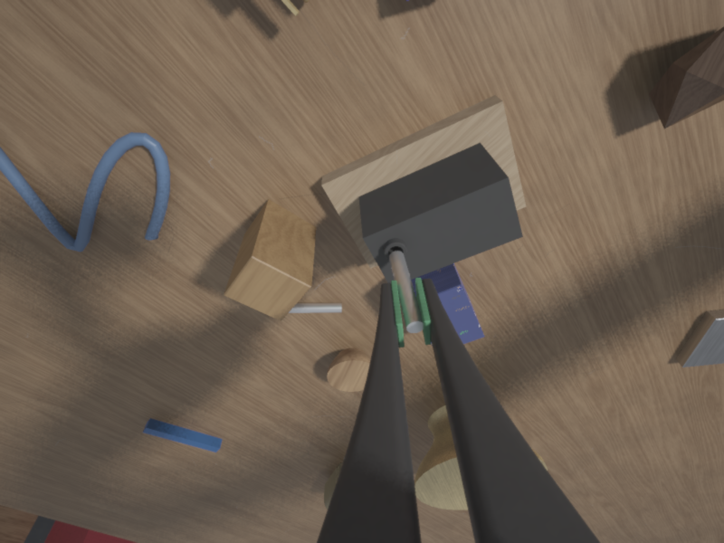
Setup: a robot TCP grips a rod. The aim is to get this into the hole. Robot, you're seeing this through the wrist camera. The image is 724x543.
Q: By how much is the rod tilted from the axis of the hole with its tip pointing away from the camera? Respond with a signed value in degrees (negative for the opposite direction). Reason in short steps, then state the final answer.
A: If it were straight, the rod would be seen about 37° from end-on
It's seen about 41° from end-on
Its tail end leans 41 - 37 = 4° away from the camera, so its tip points toward the camera
=> -4
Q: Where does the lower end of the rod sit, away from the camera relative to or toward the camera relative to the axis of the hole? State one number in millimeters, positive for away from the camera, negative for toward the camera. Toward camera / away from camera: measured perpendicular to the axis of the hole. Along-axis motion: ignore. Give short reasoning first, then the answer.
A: Tip at (396, 256), hole at (395, 252)
Gap along the axis ≈ 1.9 mm
Pushed straight in, it lands at (395, 254)
Its miss has a component of 1.8 px away from the camera
Scale that way ≈ 1.69 px/mm
Offset = 1.8 / 1.69 = 1.1 mm
=> 1.1
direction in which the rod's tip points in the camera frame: [-0.11, -0.66, 0.74]
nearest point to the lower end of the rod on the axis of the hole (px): (396, 254)
